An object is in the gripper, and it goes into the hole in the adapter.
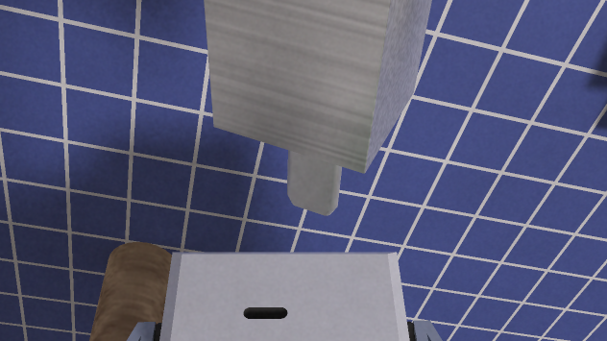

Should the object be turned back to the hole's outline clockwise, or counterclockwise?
counterclockwise

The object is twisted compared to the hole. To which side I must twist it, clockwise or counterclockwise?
Counterclockwise

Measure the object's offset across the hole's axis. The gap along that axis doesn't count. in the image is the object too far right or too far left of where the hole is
too far right

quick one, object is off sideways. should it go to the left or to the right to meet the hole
to the left

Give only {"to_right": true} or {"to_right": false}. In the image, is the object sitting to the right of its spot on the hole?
{"to_right": true}

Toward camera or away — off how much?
1 mm toward the camera.

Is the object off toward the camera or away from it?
toward

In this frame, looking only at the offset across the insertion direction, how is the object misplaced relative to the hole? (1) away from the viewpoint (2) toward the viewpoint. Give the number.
2

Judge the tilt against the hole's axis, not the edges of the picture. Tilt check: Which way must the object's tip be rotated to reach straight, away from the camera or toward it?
The tip must be rotated 5° away from the camera.

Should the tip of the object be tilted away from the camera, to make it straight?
Yes

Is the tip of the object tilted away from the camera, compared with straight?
No
